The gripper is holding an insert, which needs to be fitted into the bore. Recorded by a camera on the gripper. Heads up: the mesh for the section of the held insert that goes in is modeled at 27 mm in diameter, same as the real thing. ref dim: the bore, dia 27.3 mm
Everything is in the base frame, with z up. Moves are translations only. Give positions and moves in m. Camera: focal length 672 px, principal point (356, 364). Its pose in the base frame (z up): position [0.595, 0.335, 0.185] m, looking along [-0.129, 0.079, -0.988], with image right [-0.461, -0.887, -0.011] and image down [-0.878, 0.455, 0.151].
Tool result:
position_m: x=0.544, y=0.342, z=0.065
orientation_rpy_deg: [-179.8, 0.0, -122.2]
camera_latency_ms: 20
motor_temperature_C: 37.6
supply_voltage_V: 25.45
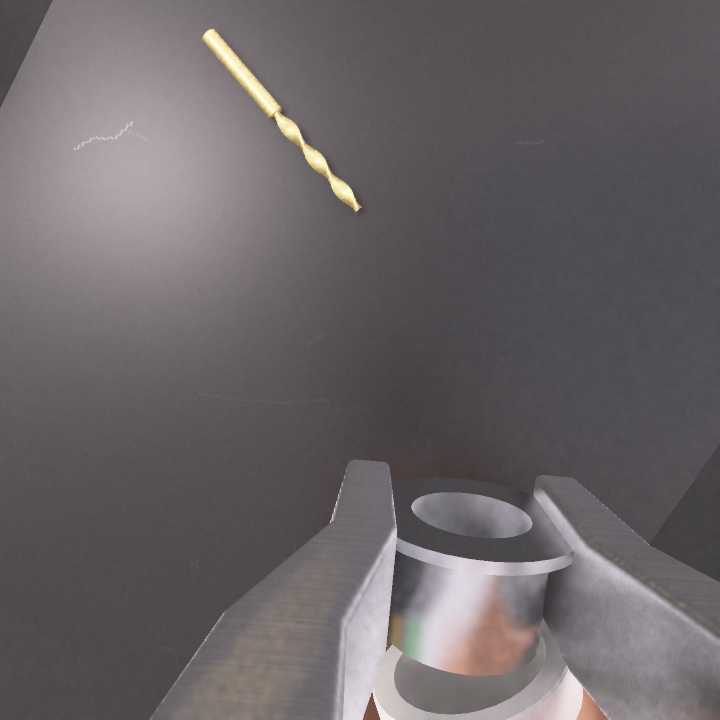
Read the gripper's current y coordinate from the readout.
0.342 m
